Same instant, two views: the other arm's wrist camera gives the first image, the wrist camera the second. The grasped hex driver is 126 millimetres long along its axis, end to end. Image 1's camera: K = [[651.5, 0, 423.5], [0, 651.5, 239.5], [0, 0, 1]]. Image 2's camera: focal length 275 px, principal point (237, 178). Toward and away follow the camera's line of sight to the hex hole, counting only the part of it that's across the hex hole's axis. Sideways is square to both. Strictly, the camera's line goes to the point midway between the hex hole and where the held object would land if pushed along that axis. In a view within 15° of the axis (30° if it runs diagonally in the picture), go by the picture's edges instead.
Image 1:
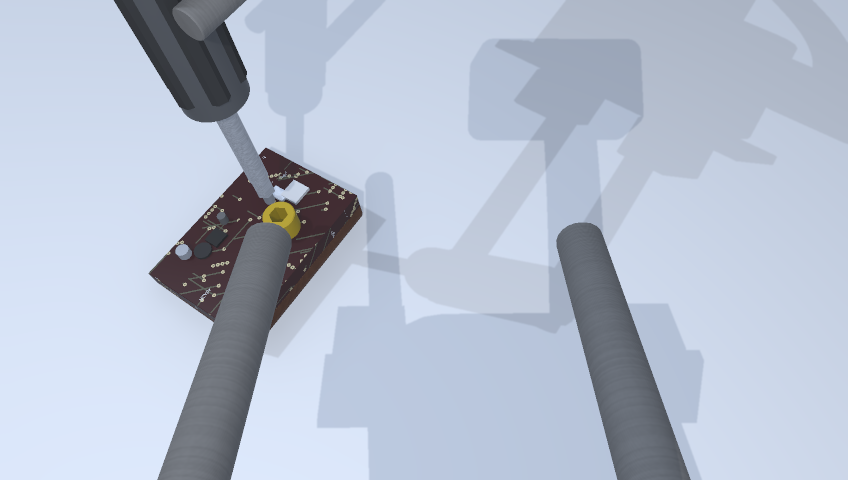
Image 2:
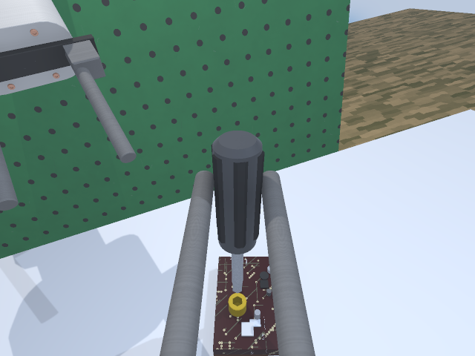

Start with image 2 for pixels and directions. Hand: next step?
It's lined up and straight, so slide it straight in.
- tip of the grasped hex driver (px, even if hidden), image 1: (266, 191)
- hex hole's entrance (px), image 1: (278, 214)
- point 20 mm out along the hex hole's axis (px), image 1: (264, 188)
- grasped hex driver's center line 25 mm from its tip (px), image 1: (246, 153)
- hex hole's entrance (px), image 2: (237, 301)
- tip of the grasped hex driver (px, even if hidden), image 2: (237, 288)
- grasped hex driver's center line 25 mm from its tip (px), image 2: (237, 268)
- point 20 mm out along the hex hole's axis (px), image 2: (237, 287)
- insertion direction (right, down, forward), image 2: [0.00, 0.79, 0.61]
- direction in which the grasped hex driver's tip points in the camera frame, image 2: [0.00, 0.79, 0.61]
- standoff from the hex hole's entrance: 17.6 mm
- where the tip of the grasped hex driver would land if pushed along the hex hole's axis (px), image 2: (237, 301)
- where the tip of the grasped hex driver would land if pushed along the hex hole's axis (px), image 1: (278, 214)
